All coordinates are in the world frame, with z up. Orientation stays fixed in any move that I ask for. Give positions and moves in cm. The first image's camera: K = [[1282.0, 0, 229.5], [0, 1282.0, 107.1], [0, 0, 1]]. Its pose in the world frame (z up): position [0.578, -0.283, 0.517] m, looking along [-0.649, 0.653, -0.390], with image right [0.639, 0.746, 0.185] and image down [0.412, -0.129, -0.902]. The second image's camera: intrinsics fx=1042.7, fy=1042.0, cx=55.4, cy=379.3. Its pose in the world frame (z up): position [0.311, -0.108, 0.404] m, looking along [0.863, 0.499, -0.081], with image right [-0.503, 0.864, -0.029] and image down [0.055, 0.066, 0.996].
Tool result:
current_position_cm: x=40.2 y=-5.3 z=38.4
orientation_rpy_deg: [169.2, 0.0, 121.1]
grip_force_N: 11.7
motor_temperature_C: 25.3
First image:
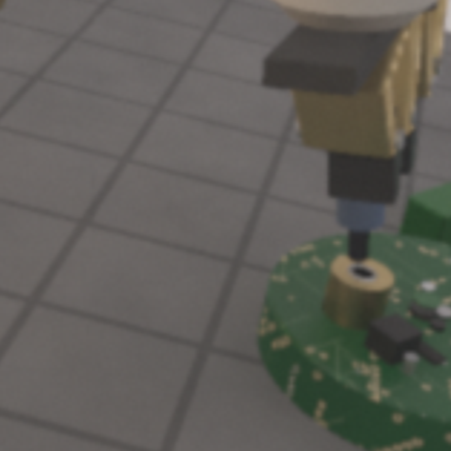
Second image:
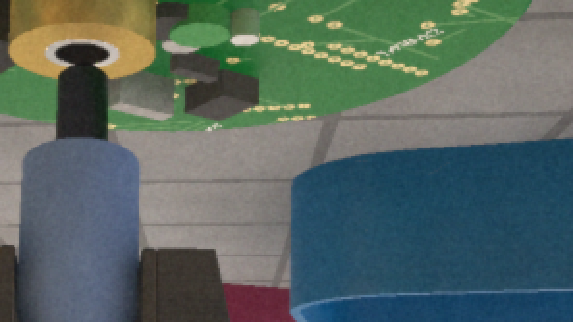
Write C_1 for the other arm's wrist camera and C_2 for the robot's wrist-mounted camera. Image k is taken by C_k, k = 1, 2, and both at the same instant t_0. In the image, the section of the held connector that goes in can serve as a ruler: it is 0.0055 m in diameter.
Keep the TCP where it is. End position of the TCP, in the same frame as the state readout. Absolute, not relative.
x=40.2 y=-5.3 z=38.4
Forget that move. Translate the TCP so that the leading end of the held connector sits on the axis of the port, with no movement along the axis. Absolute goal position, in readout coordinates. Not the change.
x=40.4 y=-5.2 z=38.4
